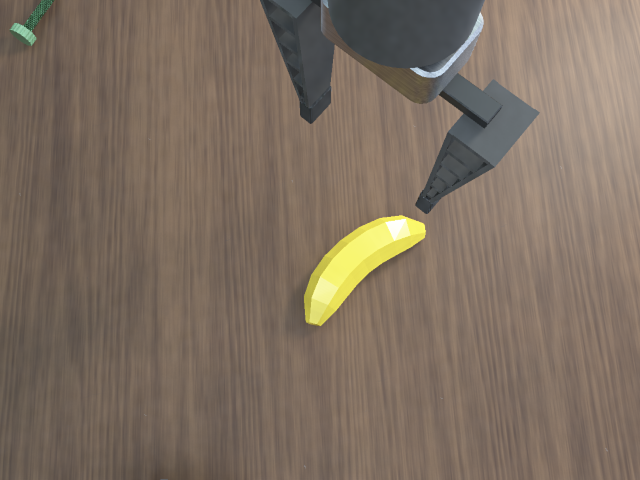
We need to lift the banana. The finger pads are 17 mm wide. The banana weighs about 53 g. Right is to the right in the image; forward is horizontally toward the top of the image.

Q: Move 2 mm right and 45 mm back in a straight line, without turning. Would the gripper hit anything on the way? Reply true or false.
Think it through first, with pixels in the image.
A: Path of the gripper's tip: (372, 152) to (376, 223)
Height above the table: 109 mm to 109 mm
Nothing is in the way.
Answer: false
